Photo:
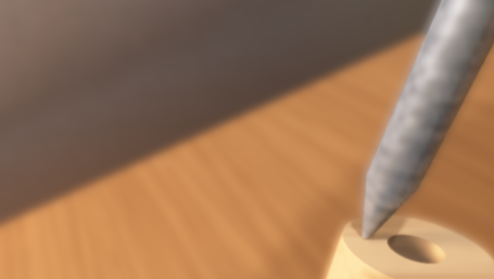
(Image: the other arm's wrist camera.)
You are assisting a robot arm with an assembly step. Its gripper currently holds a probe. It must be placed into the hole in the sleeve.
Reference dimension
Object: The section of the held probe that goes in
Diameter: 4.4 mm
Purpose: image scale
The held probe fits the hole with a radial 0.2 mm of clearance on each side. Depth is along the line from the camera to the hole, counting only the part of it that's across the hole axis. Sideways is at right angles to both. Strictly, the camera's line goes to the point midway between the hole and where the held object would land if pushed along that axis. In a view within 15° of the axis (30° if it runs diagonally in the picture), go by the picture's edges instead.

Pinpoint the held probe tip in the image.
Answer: (365, 237)
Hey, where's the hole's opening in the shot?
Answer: (415, 248)
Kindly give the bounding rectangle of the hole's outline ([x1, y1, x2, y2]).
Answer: [387, 234, 445, 263]
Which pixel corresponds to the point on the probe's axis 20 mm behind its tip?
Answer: (464, 28)
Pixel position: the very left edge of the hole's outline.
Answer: (387, 239)
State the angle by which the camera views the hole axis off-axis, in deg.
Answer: 60.8°
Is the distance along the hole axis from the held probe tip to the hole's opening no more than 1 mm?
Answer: Yes
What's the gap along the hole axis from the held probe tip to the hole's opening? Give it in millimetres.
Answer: 0.1 mm
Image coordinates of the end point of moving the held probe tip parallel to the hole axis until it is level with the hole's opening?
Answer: (365, 238)
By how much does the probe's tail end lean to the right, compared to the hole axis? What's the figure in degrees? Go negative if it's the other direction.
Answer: +3.2
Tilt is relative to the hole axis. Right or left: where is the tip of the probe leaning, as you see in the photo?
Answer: left
